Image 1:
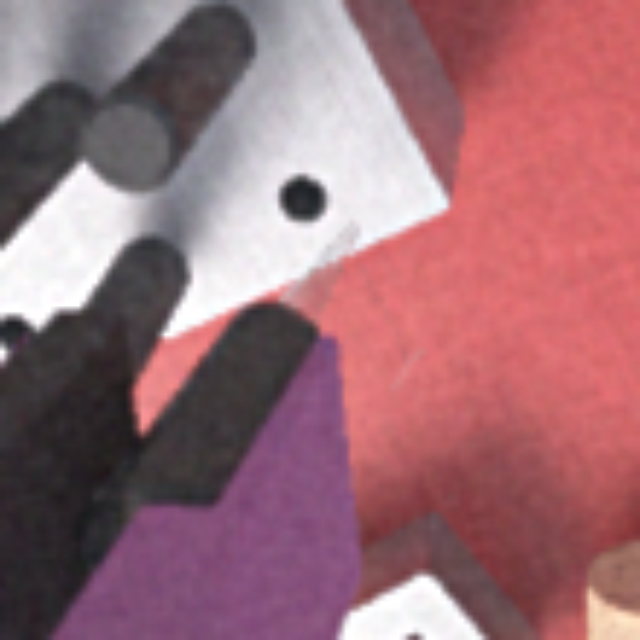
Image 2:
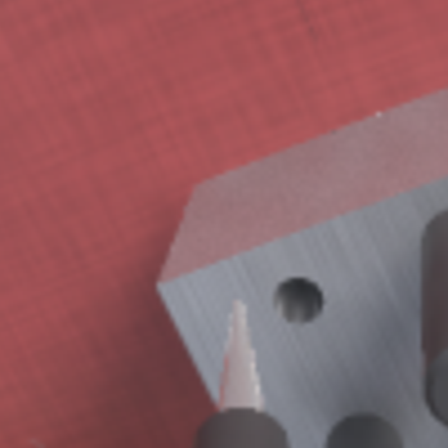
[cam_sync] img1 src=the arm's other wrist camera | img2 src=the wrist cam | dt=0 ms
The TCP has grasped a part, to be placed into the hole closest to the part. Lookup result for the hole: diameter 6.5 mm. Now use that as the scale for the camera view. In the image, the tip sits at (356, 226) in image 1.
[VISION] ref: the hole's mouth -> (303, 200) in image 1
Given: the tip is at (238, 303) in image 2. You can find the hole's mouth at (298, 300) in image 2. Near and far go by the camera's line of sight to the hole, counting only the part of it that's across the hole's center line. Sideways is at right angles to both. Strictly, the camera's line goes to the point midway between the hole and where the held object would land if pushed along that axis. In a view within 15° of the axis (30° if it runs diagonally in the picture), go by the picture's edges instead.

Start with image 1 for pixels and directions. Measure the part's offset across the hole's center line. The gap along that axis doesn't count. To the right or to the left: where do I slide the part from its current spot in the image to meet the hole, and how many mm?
To the left, 7 mm
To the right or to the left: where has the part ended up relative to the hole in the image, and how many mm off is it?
To the right, 7 mm
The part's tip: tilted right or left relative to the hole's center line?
right
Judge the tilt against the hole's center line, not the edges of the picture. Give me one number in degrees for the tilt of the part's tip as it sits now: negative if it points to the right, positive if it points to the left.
-6°
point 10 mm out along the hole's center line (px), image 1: (290, 227)
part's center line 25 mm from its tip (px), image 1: (303, 303)
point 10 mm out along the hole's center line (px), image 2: (293, 332)
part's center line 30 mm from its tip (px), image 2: (240, 418)
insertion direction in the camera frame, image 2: [0.11, -0.52, 0.84]
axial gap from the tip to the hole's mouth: 6 mm
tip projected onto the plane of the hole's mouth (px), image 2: (242, 286)
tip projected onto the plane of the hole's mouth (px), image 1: (361, 211)
